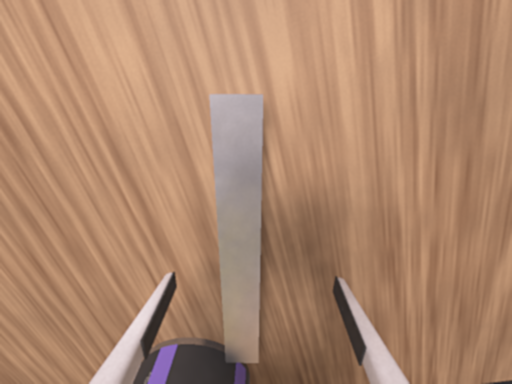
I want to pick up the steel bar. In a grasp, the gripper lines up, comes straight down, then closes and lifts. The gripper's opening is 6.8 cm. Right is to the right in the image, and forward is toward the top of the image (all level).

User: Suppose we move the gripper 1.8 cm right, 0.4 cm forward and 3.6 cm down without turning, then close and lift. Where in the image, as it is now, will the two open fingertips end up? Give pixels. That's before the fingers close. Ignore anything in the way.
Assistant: (228, 227) and (349, 231)

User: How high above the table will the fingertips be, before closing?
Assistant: 0.1 cm

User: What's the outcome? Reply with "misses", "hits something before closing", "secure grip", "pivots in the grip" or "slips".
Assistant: hits something before closing

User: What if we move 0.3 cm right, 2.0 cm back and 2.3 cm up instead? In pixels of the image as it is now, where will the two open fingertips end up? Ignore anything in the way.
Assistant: (170, 365) and (351, 371)
